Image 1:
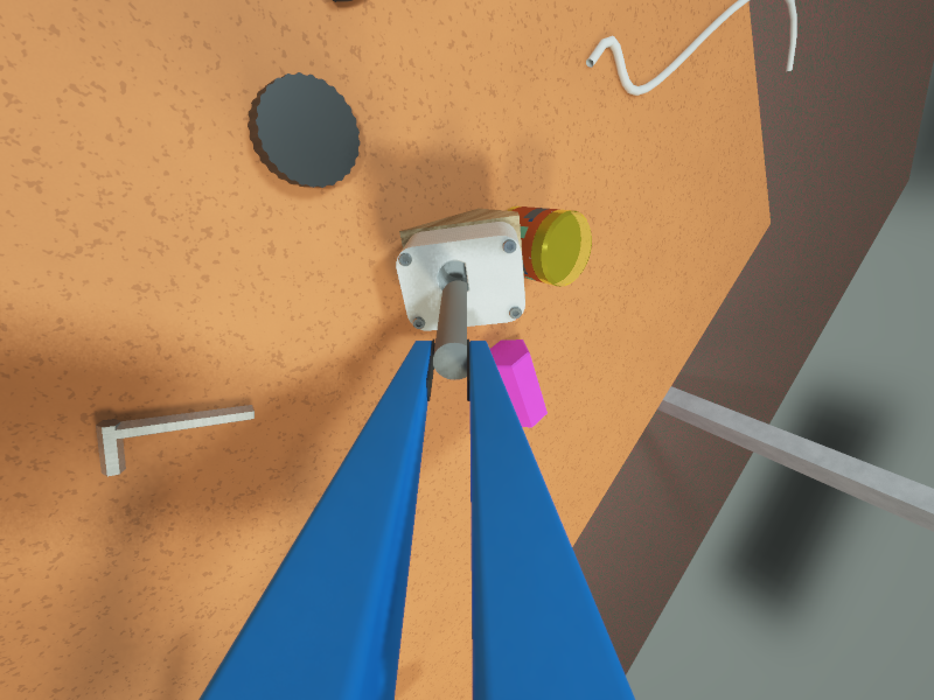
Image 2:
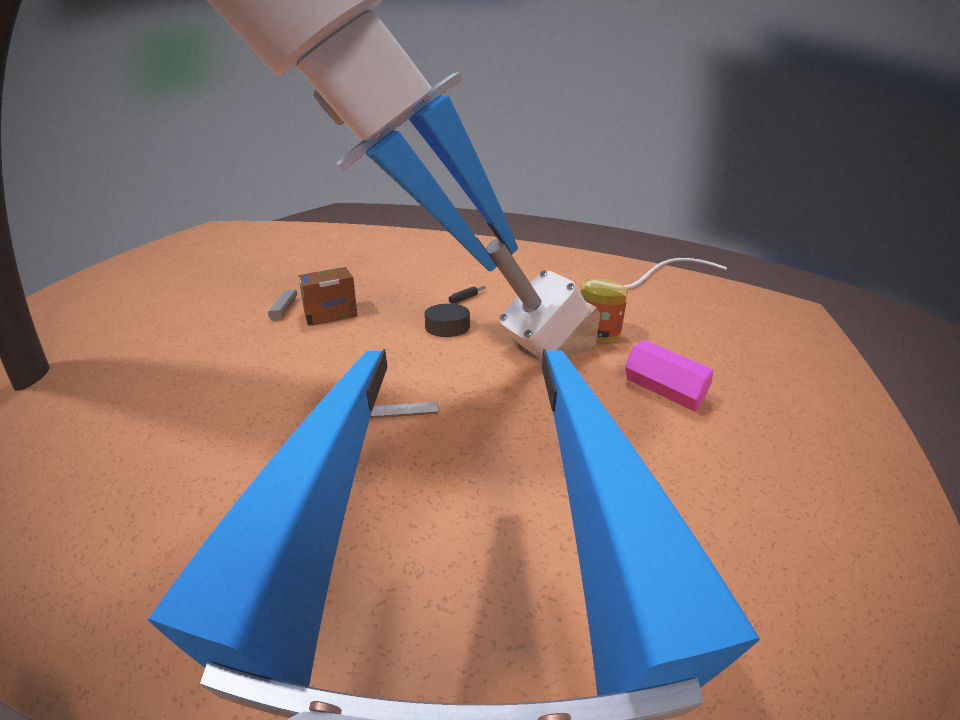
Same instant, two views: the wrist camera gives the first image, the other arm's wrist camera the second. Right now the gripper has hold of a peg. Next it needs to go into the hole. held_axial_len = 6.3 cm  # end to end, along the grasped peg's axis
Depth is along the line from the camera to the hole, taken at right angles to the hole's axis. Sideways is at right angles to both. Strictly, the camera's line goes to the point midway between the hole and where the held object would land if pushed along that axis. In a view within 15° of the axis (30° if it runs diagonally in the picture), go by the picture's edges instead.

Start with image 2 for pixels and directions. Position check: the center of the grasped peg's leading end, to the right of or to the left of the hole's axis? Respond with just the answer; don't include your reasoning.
Right

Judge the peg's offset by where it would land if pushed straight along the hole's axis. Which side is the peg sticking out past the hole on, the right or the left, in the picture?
right

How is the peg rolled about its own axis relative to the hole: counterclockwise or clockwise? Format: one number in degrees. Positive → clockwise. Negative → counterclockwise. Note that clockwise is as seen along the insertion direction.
8

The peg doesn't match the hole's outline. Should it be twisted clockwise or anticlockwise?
anticlockwise

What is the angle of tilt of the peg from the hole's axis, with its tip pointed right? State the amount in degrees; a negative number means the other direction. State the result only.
-2

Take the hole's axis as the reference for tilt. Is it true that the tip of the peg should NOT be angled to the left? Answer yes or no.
yes

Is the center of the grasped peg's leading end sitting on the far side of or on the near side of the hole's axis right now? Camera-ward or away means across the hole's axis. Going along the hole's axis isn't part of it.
Near side

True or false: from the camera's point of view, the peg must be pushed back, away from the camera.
True
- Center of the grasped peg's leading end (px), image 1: x=457, y=295
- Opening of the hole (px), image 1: x=455, y=278
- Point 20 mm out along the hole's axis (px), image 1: x=452, y=293
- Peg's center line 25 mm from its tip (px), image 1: x=456, y=317
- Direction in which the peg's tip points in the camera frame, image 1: [0.00, -0.50, 0.87]
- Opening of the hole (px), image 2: x=531, y=303
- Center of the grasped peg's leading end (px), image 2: x=533, y=300
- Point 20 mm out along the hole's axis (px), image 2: x=519, y=287
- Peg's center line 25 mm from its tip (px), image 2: x=519, y=280
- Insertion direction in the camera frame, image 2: [0.54, 0.51, 0.67]
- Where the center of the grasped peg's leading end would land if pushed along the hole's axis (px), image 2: x=536, y=305
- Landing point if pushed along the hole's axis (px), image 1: x=458, y=291

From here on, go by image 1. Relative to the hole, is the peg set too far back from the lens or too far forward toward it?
Too far back from the lens, 6.4 mm.

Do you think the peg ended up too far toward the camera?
No

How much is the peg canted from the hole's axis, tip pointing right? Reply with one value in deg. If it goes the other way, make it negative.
-2

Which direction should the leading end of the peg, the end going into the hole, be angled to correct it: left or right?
right

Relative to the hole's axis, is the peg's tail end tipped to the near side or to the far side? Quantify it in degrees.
0°
